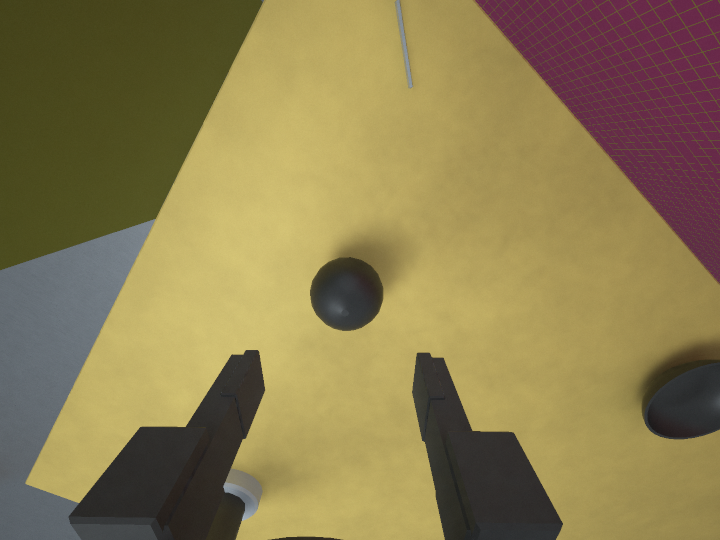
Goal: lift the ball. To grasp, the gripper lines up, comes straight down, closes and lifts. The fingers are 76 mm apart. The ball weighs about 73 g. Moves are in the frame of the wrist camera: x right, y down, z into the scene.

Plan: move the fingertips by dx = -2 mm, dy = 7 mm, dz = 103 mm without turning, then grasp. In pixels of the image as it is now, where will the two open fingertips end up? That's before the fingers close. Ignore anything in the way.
(301, 336) and (389, 337)

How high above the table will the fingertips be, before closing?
40 mm

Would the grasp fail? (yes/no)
yes

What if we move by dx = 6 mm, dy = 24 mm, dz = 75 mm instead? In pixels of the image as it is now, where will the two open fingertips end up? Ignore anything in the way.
(304, 366) and (402, 367)

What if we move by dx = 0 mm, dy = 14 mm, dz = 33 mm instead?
(281, 374) and (403, 376)
